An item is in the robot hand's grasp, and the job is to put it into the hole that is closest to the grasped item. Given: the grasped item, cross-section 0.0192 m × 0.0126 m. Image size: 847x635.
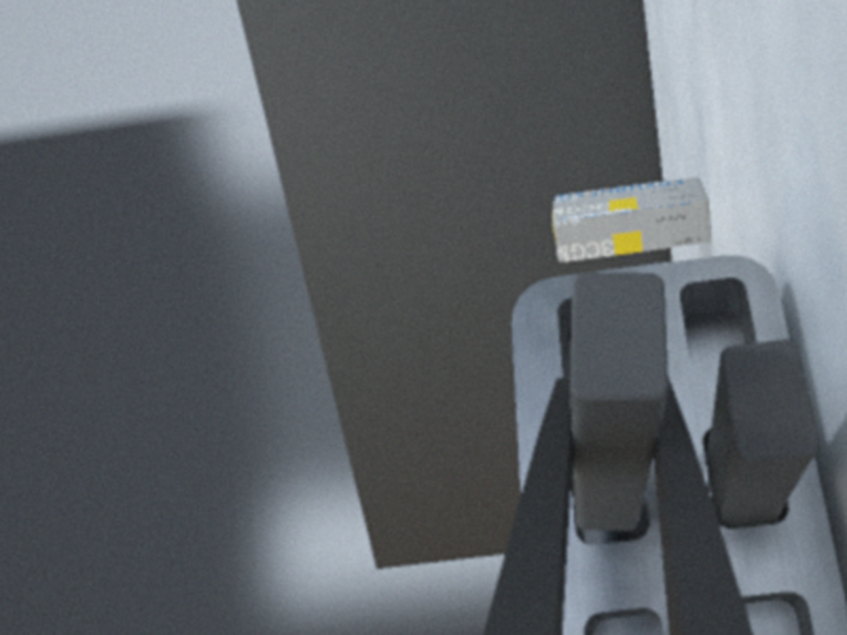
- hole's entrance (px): x=608, y=489
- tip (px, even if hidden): x=607, y=484
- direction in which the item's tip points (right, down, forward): [-0.02, 0.47, 0.88]
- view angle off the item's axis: 17 degrees
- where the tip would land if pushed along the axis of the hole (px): x=608, y=488
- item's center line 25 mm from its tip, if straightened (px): x=595, y=452
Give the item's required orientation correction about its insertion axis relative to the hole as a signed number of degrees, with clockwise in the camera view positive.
-6°
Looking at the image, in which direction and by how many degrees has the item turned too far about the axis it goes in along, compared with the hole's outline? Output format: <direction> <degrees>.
clockwise 6
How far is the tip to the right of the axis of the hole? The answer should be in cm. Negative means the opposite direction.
0.00
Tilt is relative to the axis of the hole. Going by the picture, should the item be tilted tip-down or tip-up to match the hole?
tip-up
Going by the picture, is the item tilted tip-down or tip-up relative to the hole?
tip-down
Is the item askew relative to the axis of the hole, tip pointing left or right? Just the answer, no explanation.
left
